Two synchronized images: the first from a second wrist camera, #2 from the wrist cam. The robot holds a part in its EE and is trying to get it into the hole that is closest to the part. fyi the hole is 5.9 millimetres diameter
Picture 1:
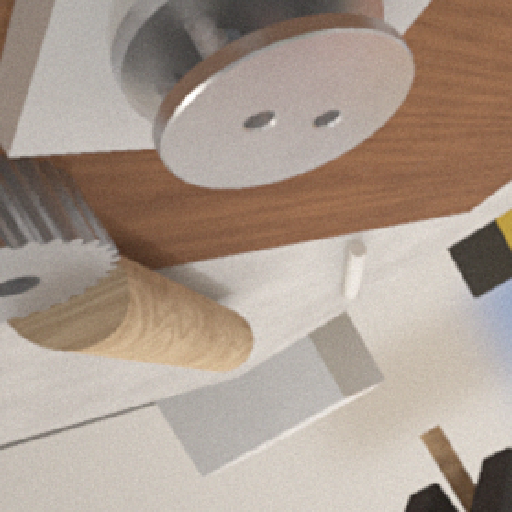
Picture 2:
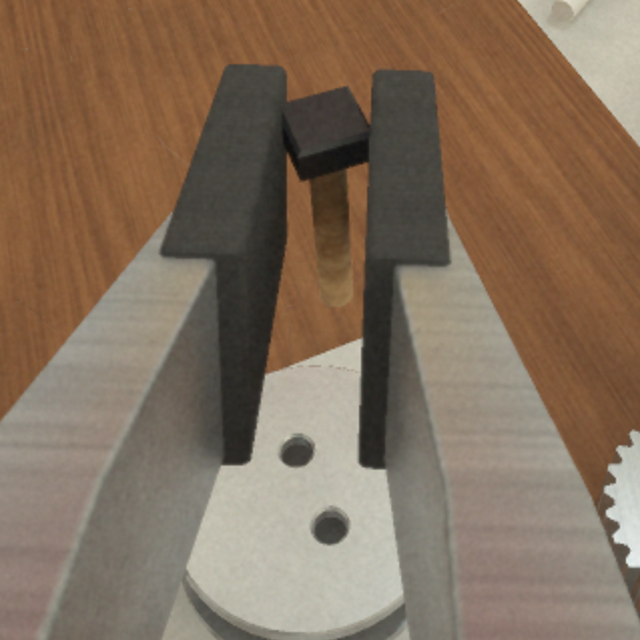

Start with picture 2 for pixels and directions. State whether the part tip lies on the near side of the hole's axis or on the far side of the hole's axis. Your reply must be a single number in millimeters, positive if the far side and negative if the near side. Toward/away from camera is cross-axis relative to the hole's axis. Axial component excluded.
0.0
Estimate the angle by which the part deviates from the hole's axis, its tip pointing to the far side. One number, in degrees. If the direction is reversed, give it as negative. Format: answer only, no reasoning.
1
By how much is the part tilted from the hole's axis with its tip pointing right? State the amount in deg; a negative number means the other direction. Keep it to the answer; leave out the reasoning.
2
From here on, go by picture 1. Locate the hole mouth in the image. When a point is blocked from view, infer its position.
(260, 122)
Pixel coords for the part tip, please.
(429, 430)
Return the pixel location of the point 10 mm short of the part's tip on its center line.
(455, 474)
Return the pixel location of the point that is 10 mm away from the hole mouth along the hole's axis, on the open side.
(289, 173)
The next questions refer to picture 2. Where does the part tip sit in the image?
(336, 293)
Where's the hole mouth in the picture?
(330, 525)
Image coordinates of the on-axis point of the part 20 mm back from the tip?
(329, 190)
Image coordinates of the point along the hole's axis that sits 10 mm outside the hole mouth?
(329, 496)
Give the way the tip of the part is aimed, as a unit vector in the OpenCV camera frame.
[0.00, 0.75, 0.67]
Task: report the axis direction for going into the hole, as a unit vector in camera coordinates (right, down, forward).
[-0.04, 0.76, 0.65]
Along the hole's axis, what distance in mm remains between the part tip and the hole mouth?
63.5 mm
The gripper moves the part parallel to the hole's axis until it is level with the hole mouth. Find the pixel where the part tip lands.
(337, 524)
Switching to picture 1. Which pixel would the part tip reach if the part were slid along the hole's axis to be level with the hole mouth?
(256, 125)
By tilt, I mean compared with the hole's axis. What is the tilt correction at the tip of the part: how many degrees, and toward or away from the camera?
2° toward the camera
